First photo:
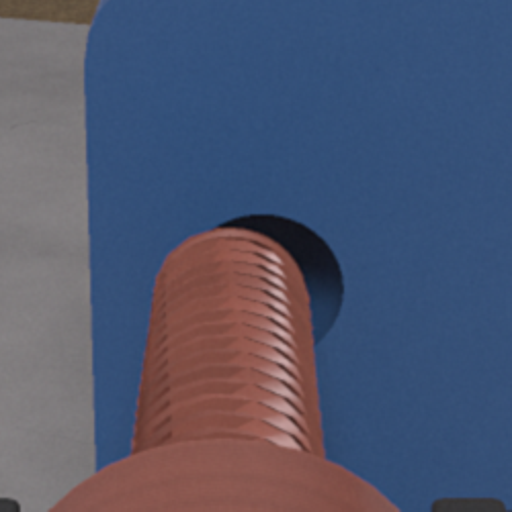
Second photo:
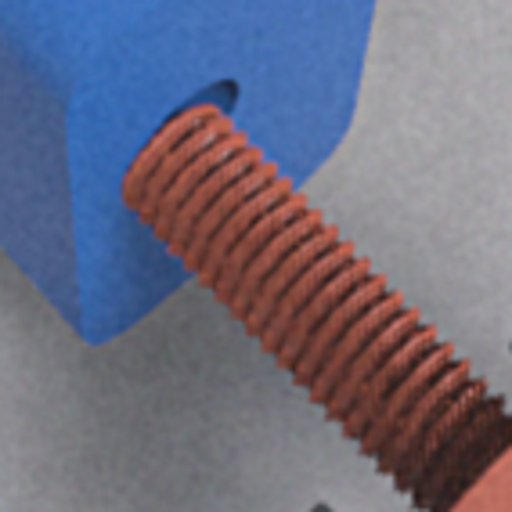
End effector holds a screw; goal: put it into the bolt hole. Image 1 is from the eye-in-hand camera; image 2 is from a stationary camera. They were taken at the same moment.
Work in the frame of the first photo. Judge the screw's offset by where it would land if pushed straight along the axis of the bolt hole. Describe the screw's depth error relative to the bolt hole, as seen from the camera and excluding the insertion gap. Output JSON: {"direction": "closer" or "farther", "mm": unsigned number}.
{"direction": "farther", "mm": 0.9}
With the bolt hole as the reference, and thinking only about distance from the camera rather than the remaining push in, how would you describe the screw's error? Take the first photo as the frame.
Further from the camera than the target
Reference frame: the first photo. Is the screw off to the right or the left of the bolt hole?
It's off to the left.
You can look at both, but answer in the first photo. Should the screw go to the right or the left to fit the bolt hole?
It should go to the right.
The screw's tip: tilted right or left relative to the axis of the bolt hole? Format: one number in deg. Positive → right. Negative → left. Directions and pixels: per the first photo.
0.0
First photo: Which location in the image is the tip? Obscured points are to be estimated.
(230, 296)
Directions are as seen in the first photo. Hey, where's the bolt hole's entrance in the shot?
(261, 290)
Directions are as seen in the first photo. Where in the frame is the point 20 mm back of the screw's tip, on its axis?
(228, 374)
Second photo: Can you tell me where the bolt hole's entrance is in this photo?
(187, 132)
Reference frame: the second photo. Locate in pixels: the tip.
(167, 151)
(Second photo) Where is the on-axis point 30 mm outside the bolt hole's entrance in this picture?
(329, 277)
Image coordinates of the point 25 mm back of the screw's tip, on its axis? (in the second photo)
(284, 272)
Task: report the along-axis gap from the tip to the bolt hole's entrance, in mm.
0.2
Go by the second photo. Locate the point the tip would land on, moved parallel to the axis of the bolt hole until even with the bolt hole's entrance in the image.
(167, 150)
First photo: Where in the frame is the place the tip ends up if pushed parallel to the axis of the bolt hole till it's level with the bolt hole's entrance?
(230, 296)
